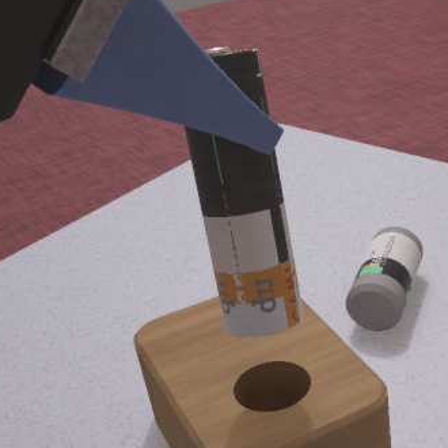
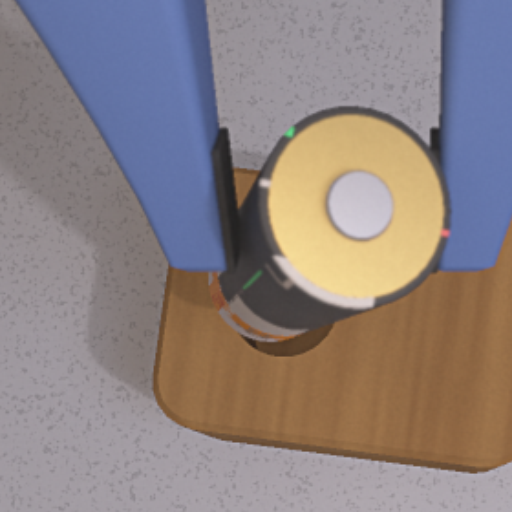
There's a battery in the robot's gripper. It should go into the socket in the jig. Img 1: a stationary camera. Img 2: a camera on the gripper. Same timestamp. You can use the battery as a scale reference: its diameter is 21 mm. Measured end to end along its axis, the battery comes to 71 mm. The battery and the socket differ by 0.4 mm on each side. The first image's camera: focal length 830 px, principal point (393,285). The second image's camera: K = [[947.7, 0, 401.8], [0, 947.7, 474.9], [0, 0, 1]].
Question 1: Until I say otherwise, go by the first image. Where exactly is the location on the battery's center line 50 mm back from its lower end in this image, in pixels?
(230,136)
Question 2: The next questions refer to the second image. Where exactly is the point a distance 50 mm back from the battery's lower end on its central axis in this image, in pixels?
(322,237)
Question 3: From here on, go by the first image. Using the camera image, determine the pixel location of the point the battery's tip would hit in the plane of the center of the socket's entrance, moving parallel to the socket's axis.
(275,384)
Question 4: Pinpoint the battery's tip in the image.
(265,323)
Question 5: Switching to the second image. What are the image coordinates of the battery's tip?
(268,281)
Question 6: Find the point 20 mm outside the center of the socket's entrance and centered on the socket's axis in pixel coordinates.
(269,278)
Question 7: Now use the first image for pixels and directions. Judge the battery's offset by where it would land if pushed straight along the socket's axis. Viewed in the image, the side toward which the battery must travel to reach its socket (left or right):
Left
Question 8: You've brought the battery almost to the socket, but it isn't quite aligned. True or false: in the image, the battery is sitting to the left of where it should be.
False
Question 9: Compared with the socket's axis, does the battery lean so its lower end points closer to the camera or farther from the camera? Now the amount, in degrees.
closer, 17°
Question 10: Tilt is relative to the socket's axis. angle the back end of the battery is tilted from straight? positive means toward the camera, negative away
-17°
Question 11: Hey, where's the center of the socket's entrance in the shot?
(272,385)
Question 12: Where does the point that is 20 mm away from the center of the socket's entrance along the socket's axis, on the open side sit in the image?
(262,328)
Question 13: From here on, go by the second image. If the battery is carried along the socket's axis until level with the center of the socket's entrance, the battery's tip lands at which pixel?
(283,307)
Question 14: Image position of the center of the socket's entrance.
(284,302)
